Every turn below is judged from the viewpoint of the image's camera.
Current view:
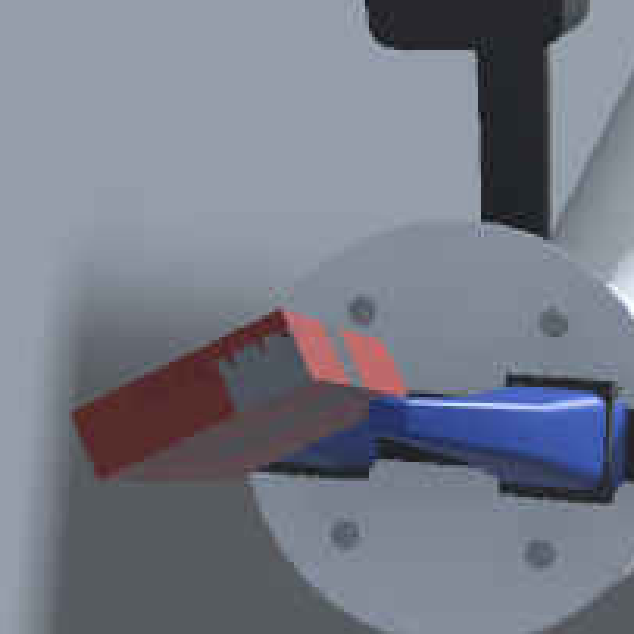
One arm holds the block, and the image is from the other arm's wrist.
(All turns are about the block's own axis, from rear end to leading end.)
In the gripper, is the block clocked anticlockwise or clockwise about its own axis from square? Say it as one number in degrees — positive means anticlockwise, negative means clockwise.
+29
